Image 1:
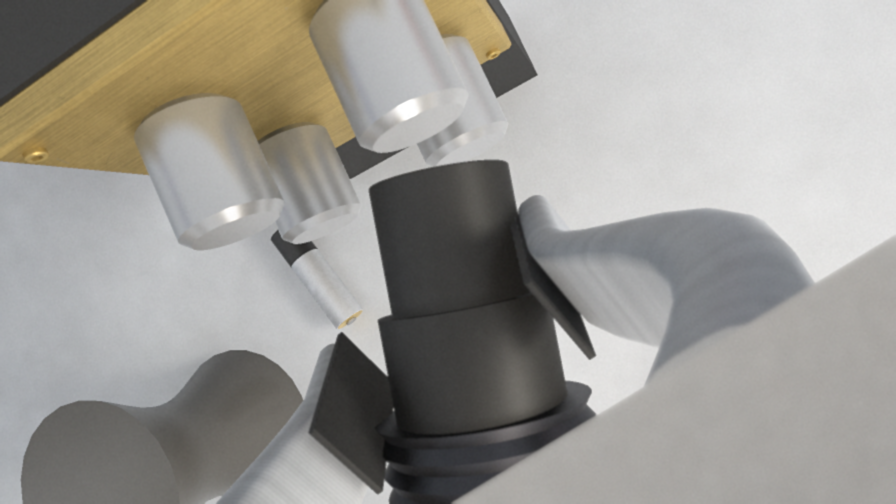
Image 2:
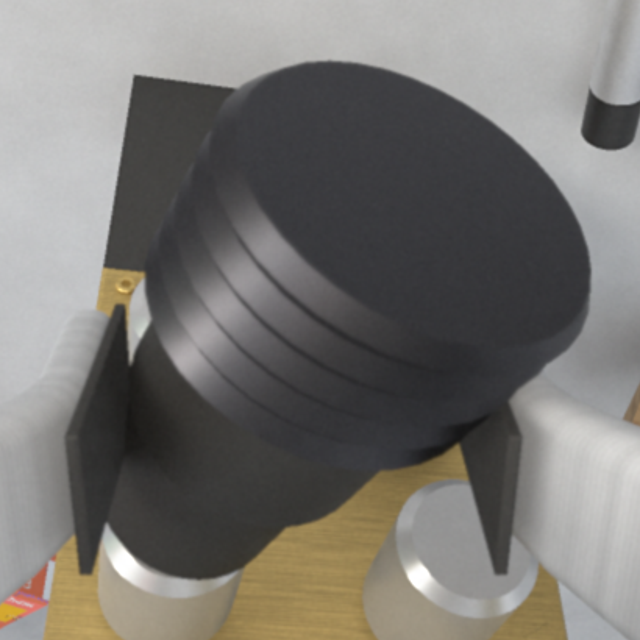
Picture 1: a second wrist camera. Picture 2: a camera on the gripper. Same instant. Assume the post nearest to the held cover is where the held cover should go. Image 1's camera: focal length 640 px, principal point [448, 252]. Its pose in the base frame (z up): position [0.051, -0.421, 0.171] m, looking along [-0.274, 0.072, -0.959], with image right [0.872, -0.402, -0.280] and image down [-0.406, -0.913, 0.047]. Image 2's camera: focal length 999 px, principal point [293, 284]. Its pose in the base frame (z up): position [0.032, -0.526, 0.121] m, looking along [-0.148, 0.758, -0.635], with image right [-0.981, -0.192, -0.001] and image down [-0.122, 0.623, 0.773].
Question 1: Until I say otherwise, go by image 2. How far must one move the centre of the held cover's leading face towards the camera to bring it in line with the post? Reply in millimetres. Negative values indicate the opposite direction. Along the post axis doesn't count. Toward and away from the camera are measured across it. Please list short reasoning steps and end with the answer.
Image 2: leading end at [188, 487], post at [180, 517]
Image 1: leading end at [438, 176], post at [418, 129]
Let g be the gap along the axis, d the offset away from image 2's camera, and s the offset to the right in image 2
s ≈ 0.4 mm
In image 2 it looks 4.2 mm out along the axis: 0.44 g + 0.9 d = 4.2
In image 1 it looks 9.6 mm out along the axis: 0.96 g + 0.26 d + 0.04 s = 9.6
Solving: g = 10.1 mm, d = -0.2 mm
=> -0.2
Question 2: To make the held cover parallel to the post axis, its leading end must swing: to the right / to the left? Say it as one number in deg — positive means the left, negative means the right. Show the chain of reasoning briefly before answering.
Leading end at [188, 487]
50 mm back along its center line: [349, 285]
If it were straight, that would be at [232, 259]
The difference has a component of 121.3 px to the right
At about 9.57 px/mm, that's 121.3 / 9.57 = 12.7 mm
Its tail end leans asin(12.7 / 50) = 15° that way, so its leading end points to the left
=> -15
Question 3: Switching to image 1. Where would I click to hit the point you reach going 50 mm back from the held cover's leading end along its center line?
[487, 435]
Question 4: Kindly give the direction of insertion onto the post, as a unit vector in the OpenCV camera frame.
[-0.42, -0.90, 0.08]
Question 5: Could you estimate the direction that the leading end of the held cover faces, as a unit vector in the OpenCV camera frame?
[-0.19, -0.98, 0.02]
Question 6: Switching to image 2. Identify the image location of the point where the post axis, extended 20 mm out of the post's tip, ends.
[192, 450]
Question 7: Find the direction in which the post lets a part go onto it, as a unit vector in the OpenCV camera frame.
[-0.17, 0.63, 0.76]
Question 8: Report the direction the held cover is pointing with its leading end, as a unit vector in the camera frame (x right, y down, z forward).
[-0.41, 0.57, 0.71]
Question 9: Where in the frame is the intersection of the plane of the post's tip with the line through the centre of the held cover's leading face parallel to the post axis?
[182, 519]
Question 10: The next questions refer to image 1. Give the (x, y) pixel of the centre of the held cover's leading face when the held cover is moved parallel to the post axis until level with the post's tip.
[416, 129]
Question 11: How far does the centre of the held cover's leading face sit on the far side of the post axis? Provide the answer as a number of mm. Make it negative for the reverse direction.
-0.1
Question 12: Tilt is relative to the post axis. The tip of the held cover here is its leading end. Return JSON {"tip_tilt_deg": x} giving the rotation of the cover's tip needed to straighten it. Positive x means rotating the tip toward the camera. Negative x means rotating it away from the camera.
{"tip_tilt_deg": -3}
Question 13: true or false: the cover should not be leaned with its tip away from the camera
false
